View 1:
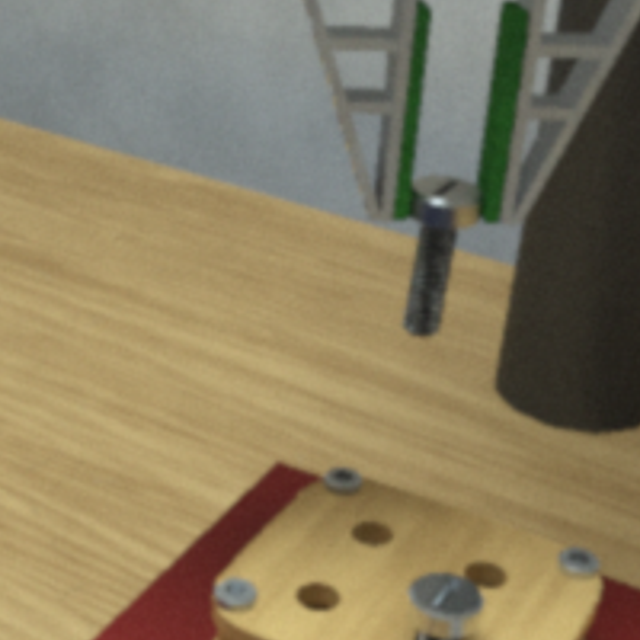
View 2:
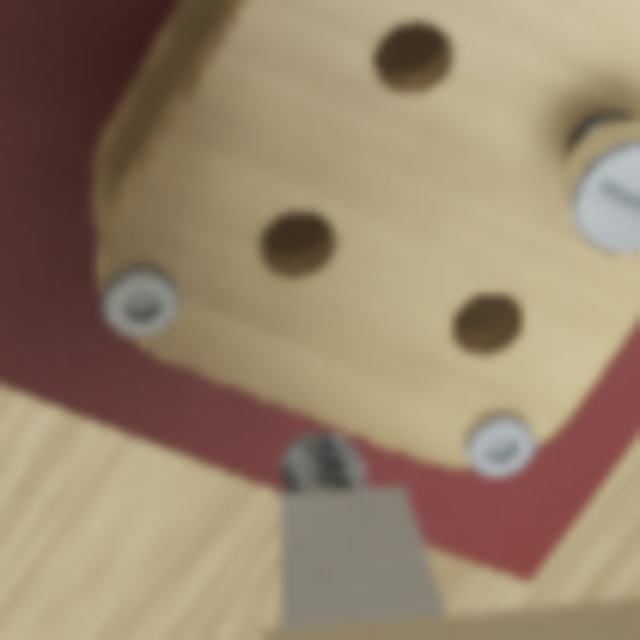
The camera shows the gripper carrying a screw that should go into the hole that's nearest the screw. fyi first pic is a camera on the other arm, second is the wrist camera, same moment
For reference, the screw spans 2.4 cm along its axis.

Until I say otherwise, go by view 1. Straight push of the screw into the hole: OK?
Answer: Not yet. Move the screw 3.1 mm to the left and 4.0 mm nearer to the camera. Then guide it straight in.

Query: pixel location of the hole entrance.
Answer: (372, 533)

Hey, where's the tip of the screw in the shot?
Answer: (420, 329)

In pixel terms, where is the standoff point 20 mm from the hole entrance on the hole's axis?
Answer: (385, 434)

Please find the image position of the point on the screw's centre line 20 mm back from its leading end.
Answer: (442, 210)

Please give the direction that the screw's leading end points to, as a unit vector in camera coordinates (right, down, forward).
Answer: [-0.08, 0.83, 0.56]

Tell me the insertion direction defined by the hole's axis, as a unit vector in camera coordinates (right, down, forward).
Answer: [-0.04, 0.83, 0.56]

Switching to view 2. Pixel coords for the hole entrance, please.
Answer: (297, 244)

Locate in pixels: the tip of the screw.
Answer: (319, 462)

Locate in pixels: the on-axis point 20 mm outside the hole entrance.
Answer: (329, 367)

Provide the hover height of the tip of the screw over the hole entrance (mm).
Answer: 37.8 mm

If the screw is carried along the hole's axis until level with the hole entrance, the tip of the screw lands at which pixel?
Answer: (260, 211)

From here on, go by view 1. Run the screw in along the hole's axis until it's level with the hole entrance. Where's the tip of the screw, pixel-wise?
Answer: (392, 523)

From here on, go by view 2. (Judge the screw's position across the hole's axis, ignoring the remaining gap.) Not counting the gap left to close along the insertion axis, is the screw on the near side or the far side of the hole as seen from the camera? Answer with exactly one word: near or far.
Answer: near

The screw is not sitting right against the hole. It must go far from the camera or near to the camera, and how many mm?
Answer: Far from the camera, by 4.3 mm.
